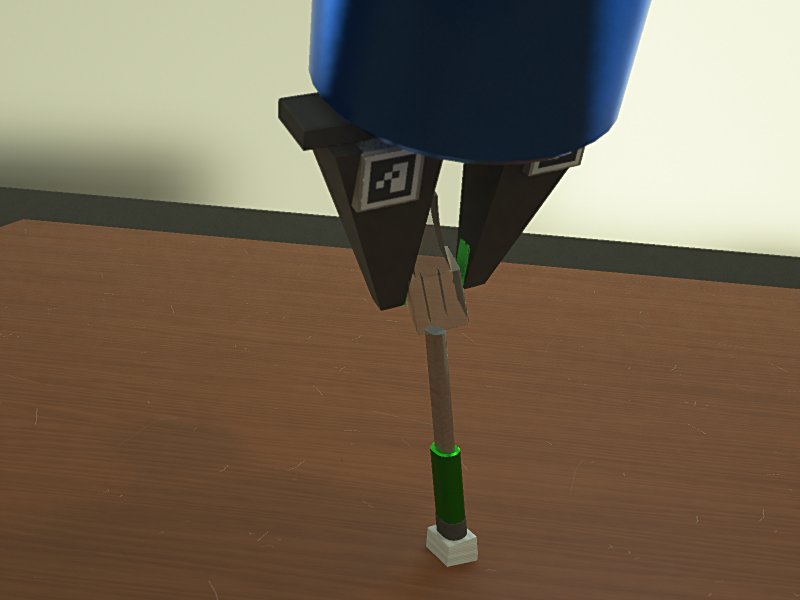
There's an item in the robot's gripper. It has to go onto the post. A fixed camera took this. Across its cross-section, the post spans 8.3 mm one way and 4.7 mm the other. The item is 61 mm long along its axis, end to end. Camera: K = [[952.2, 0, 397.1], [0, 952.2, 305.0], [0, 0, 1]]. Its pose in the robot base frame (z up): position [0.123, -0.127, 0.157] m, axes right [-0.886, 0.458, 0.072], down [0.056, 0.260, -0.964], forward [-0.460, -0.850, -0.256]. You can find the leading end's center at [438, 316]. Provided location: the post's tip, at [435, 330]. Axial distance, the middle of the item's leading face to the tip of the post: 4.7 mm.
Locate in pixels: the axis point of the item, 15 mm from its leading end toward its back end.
[429, 271]
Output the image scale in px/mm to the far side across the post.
1.2
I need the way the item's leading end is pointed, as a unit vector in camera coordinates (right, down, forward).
[0.18, 0.88, 0.44]
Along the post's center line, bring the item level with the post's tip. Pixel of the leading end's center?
[439, 331]
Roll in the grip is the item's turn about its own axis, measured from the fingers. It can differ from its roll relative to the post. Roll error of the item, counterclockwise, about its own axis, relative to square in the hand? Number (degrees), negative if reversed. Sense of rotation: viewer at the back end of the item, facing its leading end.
-19
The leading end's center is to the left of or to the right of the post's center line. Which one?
right
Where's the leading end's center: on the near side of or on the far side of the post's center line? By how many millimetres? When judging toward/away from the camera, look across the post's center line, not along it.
1 mm to the near side
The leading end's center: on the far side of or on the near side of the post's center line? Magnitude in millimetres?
1 mm to the near side
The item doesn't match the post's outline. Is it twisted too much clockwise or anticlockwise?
clockwise
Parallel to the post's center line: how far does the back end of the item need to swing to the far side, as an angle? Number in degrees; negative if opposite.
7
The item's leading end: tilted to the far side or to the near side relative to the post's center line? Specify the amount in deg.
7° to the far side
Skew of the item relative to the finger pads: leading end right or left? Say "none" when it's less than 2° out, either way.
right
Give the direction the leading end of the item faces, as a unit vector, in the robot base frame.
[-0.32, -0.06, -0.95]
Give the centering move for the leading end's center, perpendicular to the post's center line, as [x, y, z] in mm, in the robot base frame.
[0.5, -1.4, -0.1]
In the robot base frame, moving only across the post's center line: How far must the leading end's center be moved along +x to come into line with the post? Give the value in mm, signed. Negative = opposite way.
1
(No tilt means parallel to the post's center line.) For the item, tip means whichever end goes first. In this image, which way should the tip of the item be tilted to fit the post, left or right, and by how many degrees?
Left, 5 degrees
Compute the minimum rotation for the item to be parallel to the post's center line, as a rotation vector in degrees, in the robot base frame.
[4, -8, -1]
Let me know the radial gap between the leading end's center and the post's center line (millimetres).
2
